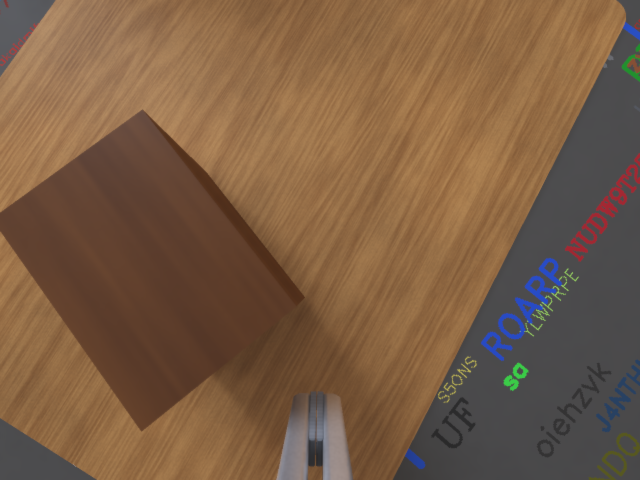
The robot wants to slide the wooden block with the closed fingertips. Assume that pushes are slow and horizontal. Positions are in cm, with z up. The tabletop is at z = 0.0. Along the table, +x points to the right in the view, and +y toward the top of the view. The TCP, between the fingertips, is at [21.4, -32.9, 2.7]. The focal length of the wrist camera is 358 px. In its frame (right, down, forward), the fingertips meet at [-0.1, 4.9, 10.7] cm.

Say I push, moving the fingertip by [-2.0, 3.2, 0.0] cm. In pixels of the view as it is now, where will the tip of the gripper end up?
[250, 294]

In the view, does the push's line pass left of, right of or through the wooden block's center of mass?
Right of it

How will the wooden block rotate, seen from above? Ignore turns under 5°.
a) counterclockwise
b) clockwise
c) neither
a
